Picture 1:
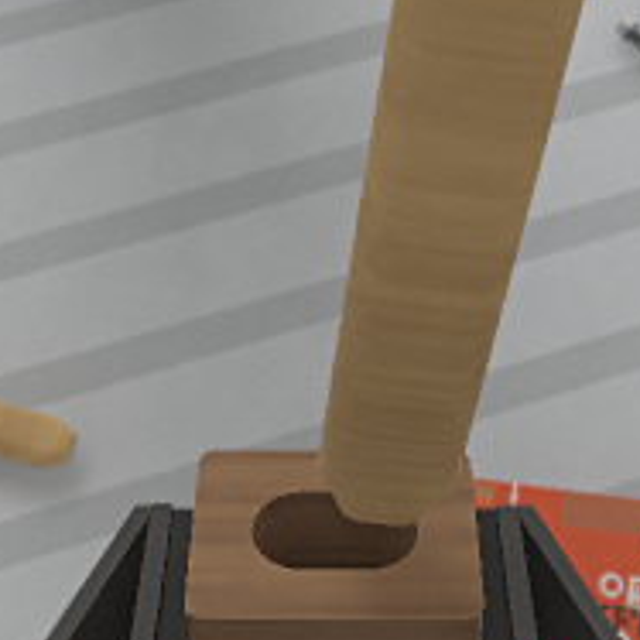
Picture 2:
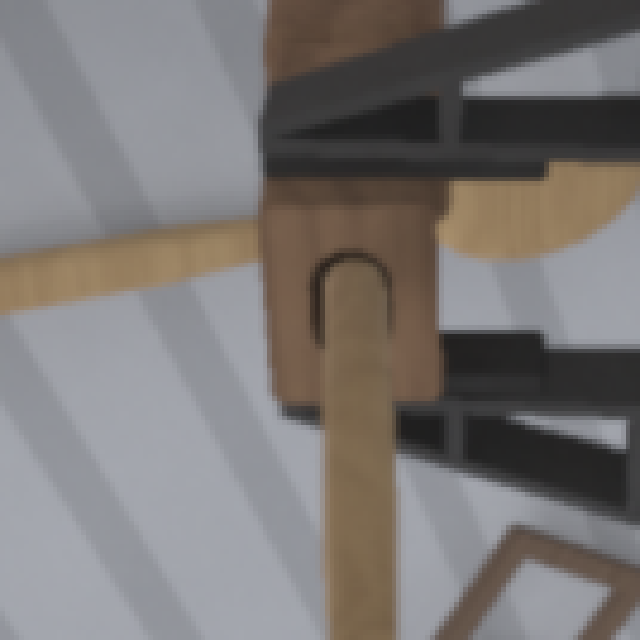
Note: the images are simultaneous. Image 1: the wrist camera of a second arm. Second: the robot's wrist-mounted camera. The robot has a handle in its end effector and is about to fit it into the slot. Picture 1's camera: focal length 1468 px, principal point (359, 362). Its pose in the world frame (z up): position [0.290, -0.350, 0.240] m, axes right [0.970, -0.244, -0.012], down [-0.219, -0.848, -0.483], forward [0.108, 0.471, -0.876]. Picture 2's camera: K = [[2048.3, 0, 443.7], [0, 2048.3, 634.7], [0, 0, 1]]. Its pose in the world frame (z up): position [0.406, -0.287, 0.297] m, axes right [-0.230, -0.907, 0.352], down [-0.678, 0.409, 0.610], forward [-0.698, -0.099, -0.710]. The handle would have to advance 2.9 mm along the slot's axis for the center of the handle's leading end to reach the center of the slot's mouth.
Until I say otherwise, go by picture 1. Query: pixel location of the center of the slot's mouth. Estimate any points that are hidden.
(334, 529)
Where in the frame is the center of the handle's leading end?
(379, 506)
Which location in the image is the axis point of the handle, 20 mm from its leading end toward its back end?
(425, 292)
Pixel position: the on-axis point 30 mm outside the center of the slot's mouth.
(335, 182)
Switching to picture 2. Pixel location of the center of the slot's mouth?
(351, 308)
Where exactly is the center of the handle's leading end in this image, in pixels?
(354, 293)
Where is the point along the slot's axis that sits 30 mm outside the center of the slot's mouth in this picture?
(344, 497)
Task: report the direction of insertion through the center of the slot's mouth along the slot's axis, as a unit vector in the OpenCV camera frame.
[-0.01, -0.63, 0.77]
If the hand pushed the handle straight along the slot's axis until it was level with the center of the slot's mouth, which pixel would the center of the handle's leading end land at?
(354, 277)
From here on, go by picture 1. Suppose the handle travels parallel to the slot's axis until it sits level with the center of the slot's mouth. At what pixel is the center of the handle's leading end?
(378, 534)
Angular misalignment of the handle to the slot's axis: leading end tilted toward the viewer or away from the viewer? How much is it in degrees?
1.9 degrees away
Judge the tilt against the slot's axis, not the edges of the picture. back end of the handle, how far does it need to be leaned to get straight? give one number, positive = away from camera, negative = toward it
+1.9°
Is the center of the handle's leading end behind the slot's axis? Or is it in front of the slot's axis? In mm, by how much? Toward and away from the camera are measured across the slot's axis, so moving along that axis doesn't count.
0.4 mm in front
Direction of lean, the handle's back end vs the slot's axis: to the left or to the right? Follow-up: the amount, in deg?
6.8 degrees right
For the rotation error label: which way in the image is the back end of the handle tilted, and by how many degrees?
Right, 6.8°
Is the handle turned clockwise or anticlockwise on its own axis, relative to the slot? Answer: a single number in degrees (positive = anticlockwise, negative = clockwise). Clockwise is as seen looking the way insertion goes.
-2.7
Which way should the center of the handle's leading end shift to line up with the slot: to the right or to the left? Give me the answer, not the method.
Left
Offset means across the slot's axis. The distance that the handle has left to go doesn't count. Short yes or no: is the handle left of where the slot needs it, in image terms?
No
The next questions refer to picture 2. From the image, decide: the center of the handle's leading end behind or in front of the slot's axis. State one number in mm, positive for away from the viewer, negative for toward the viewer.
-3.2
